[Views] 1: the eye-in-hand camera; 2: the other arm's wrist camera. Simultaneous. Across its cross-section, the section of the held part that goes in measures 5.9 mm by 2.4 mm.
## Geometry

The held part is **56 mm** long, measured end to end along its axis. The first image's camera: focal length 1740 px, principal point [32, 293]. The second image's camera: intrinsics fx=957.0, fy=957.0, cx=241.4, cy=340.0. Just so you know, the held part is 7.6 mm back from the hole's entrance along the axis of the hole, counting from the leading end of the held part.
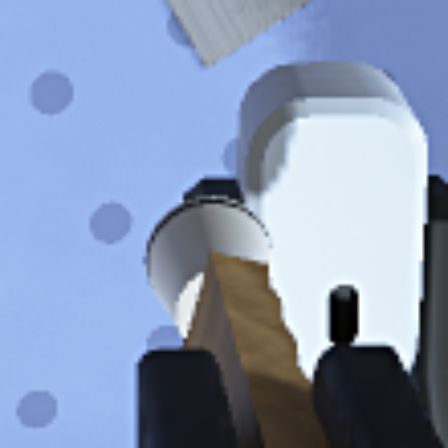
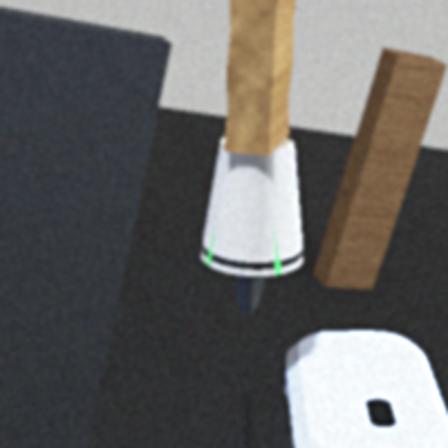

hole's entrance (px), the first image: [343, 315]
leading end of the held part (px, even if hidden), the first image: [202, 234]
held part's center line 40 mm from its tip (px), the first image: [252, 415]
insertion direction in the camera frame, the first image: [0.05, -0.36, 0.93]
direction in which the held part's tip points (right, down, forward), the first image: [0.00, -0.36, 0.93]
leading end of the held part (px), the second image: [249, 308]
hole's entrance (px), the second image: [380, 412]
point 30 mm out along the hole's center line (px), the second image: [398, 144]
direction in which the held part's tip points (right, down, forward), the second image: [-0.04, 0.90, 0.44]
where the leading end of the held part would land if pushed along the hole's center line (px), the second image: [249, 365]
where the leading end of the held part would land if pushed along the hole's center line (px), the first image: [198, 209]
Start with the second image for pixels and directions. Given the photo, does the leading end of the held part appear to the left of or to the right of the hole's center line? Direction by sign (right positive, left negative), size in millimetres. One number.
-15.2
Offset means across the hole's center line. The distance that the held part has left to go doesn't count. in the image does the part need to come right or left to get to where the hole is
right
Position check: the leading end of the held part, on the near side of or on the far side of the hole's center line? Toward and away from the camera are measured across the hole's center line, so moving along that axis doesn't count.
far side
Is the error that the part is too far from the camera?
Yes
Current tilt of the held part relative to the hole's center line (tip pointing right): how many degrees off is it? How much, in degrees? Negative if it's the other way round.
-2.7
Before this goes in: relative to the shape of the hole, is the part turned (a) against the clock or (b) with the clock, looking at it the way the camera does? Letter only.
b
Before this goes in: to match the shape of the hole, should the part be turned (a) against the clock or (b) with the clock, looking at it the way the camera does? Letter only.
a
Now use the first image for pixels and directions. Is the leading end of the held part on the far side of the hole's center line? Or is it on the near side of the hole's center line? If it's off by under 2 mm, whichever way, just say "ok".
near side
